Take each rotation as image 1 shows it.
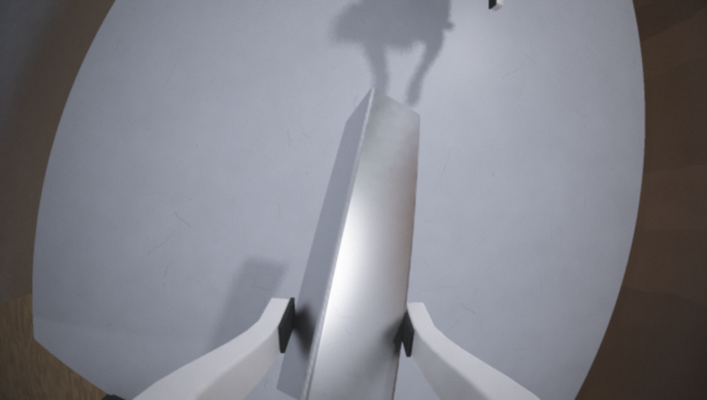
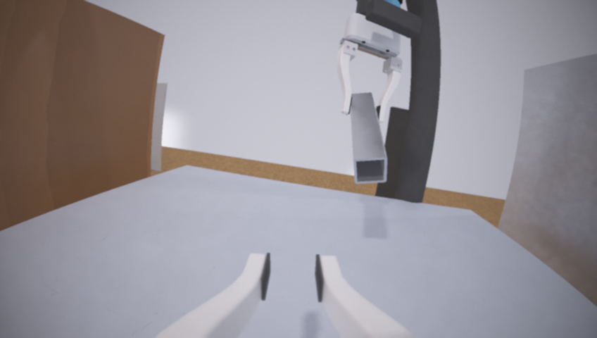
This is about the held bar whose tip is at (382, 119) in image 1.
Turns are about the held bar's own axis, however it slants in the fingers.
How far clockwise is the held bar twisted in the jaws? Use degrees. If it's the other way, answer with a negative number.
26
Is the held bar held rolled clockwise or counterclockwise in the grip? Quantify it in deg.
clockwise, 26°
